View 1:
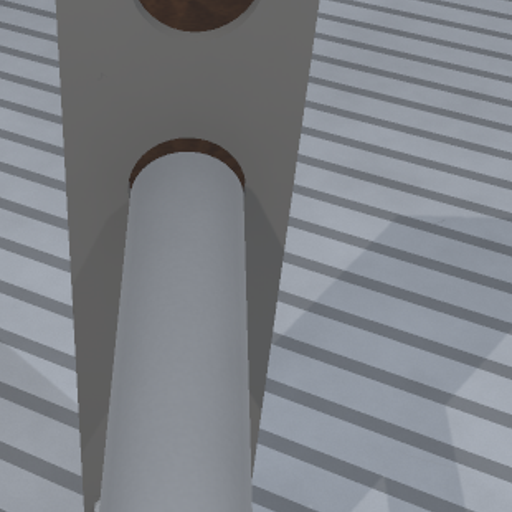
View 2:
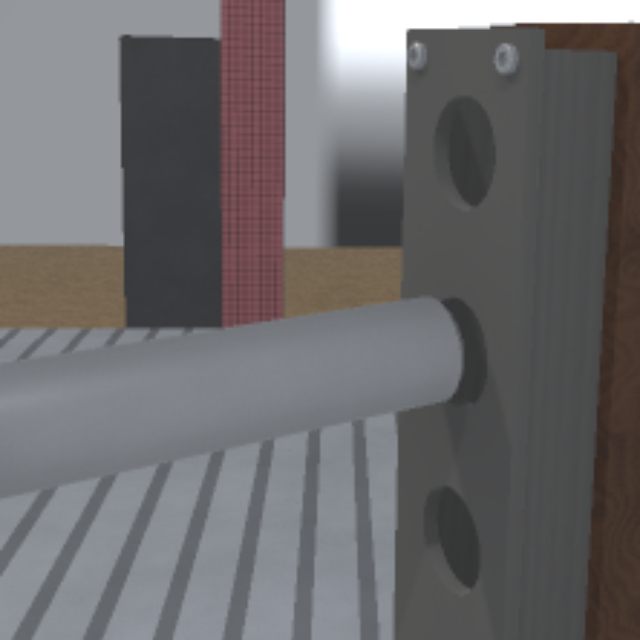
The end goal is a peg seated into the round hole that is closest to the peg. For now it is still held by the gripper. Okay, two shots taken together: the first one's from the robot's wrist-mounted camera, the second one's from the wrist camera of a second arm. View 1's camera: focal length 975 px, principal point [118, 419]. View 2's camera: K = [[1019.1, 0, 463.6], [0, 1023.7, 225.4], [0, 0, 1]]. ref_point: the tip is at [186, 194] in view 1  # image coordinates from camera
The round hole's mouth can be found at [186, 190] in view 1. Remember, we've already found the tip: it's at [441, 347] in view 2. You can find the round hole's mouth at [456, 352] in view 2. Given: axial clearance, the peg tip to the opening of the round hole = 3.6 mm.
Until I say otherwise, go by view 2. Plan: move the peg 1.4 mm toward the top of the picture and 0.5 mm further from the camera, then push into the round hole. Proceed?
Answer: No. That move goes the wrong way. Move the peg 1.4 mm toward the bottom of the picture and 0.5 mm further from the camera. Then slide it straight in.
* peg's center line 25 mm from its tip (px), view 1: [183, 283]
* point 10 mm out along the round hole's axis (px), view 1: [186, 221]
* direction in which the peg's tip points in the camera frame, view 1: [0.07, -0.75, 0.66]
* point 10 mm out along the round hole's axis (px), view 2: [413, 358]
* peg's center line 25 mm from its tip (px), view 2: [326, 368]
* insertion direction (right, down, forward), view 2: [0.84, -0.06, 0.54]
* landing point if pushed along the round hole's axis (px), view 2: [456, 344]
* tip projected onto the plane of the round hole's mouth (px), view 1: [187, 183]
